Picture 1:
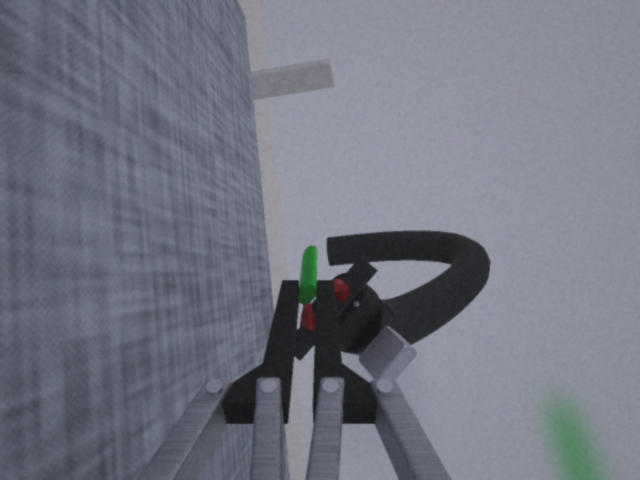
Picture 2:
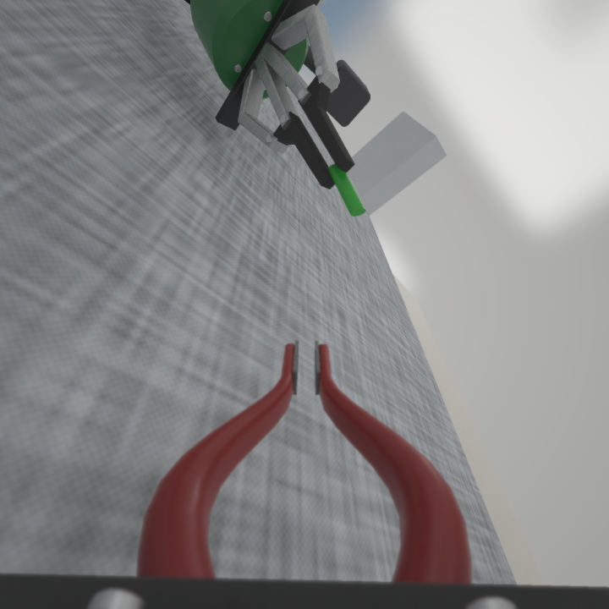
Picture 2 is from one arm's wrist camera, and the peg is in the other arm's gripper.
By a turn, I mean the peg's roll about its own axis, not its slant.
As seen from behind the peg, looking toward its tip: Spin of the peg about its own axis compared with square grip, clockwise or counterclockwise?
clockwise
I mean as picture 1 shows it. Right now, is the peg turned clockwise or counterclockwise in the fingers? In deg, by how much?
30° clockwise
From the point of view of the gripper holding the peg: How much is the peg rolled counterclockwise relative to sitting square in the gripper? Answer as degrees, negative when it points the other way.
-30
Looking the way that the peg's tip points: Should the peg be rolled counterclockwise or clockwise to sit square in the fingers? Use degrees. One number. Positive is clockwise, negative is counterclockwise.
-30
